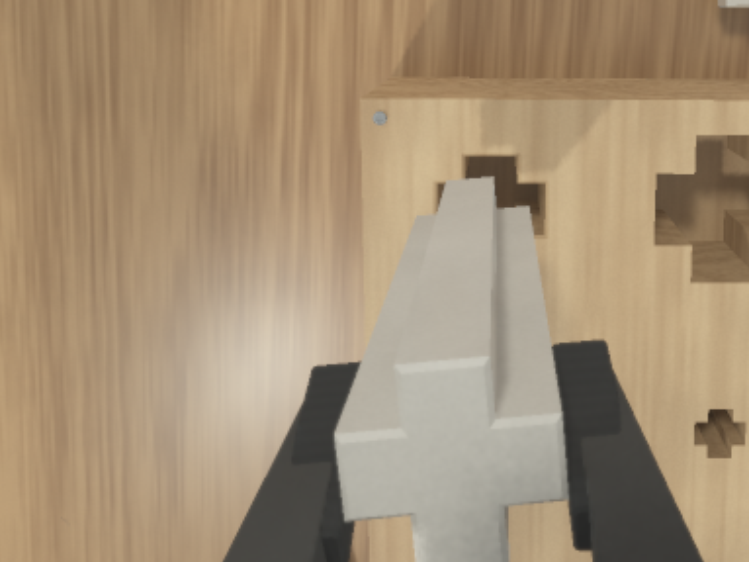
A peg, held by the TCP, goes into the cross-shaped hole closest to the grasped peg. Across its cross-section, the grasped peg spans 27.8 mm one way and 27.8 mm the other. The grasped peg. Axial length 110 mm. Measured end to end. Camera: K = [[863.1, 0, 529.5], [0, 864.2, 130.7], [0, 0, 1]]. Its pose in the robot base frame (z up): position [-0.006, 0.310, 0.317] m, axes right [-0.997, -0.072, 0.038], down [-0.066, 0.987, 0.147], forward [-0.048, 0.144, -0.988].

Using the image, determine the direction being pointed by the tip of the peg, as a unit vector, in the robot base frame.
[0.00, 0.00, -1.00]

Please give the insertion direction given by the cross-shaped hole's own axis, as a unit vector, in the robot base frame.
[0.00, 0.00, -1.00]

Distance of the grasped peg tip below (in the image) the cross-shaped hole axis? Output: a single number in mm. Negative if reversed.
-3.3

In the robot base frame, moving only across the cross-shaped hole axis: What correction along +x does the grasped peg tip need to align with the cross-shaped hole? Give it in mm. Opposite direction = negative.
-3.9

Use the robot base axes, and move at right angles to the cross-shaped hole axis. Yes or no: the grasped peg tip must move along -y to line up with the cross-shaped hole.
no

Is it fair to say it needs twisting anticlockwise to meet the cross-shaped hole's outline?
No

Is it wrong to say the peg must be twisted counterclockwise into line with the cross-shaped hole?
Yes

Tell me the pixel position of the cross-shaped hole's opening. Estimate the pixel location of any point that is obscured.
(491, 210)

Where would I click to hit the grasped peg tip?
(475, 232)

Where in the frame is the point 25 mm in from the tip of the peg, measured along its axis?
(472, 262)

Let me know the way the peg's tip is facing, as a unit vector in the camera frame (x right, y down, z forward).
[-0.04, -0.15, 0.99]

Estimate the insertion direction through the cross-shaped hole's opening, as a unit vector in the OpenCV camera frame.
[-0.04, -0.15, 0.99]

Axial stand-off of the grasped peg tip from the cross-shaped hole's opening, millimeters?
Unclear from nearly end-on: about 32 to 58 mm. A look from the side would help.

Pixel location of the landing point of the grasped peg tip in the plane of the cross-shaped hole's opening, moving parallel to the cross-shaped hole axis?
(478, 198)

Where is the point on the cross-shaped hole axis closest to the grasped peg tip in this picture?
(490, 245)
